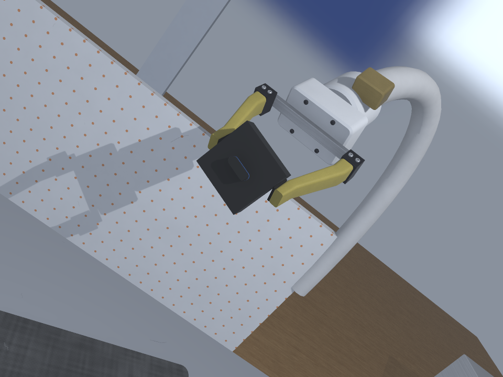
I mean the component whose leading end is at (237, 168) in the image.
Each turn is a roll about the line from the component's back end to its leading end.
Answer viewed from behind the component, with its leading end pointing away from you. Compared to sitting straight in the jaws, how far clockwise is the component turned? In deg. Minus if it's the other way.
-16

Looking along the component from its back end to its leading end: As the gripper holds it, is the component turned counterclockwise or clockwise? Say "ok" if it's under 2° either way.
Counterclockwise

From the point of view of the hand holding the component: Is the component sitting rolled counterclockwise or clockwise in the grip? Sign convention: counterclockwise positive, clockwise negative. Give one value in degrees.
16
